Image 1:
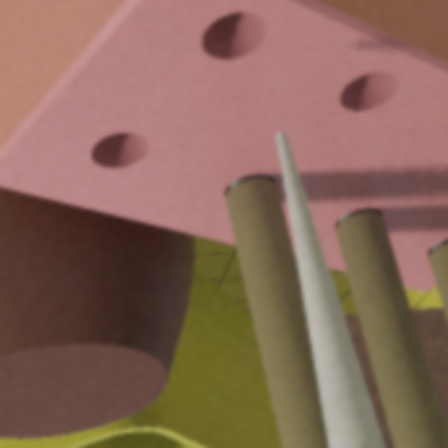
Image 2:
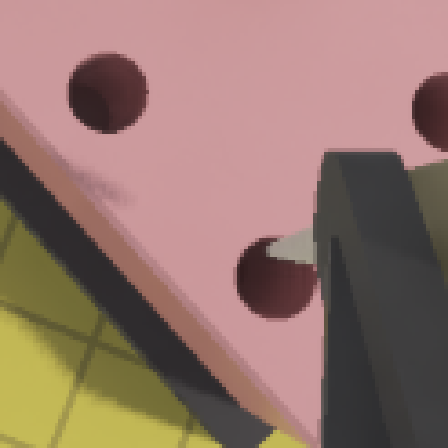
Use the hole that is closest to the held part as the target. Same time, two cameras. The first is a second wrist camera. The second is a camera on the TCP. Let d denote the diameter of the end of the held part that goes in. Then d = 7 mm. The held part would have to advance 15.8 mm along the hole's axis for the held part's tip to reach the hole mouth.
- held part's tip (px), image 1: (281, 134)
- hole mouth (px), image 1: (234, 36)
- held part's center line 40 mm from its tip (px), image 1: (344, 395)
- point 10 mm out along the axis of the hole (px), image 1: (248, 92)
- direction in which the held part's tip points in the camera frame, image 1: [-0.16, -0.93, 0.33]
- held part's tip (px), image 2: (273, 250)
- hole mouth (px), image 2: (275, 278)
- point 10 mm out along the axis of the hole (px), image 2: (292, 280)
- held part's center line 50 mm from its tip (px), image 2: (395, 235)
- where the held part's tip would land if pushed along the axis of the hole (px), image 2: (248, 248)
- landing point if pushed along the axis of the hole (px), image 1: (257, 46)

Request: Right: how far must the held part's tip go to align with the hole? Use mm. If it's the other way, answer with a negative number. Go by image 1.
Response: -3

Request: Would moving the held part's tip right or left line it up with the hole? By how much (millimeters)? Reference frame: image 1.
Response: left, 3 mm

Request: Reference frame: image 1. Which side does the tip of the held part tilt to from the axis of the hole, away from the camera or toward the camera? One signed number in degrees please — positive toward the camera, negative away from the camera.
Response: 2.2

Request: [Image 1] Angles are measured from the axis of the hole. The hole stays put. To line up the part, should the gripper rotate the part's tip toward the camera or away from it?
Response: Rotate the tip 2.2° away from the camera.

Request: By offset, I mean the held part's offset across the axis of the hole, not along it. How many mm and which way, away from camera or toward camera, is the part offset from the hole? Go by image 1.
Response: 4 mm away from the camera.

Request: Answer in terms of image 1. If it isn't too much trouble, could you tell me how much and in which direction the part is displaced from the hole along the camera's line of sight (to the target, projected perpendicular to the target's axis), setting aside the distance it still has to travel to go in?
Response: 4 mm away from the camera
